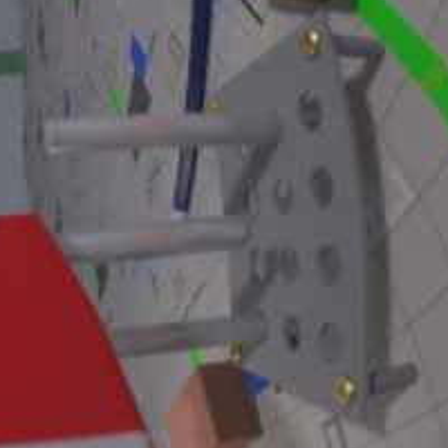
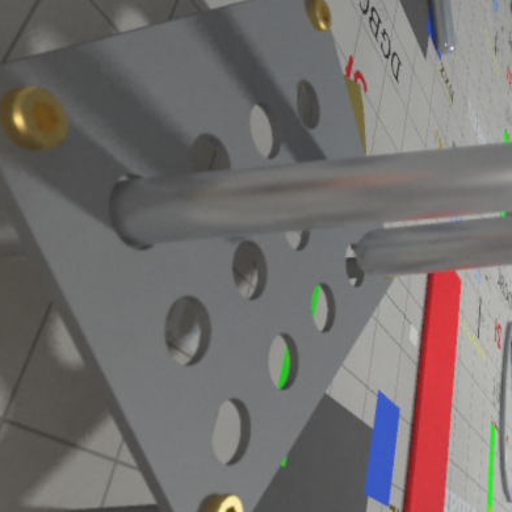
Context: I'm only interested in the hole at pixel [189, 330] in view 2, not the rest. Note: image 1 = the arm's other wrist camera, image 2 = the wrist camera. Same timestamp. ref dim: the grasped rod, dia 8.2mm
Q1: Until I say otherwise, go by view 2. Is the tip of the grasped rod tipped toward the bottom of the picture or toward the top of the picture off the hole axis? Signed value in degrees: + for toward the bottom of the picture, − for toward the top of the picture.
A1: 0.5
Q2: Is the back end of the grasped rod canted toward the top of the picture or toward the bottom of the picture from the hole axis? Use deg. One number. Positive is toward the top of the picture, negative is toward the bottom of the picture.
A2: 0.5
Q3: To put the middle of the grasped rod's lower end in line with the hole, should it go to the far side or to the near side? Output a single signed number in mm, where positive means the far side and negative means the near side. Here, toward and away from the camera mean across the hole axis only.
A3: -25.1
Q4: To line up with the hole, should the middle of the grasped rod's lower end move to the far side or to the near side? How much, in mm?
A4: Near side, 25.1 mm
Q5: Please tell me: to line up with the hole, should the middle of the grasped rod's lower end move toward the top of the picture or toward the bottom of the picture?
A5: Down
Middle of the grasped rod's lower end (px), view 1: (249, 230)
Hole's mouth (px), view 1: (291, 333)
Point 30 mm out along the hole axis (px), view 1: (187, 348)
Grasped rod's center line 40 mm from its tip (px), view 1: (88, 247)
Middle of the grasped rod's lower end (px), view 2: (358, 255)
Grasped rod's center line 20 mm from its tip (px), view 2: (474, 243)
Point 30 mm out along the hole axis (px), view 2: (408, 312)
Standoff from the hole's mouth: 13.1 mm
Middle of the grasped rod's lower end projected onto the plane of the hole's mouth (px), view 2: (283, 262)
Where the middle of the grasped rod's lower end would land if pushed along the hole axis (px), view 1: (293, 227)
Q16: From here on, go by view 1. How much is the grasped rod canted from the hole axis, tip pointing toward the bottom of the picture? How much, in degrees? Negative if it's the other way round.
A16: -1.0
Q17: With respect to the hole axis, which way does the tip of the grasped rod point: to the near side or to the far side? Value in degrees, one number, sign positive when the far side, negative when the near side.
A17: -1.2
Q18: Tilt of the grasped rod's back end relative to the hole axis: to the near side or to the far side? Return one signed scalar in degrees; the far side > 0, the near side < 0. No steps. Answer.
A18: 1.2
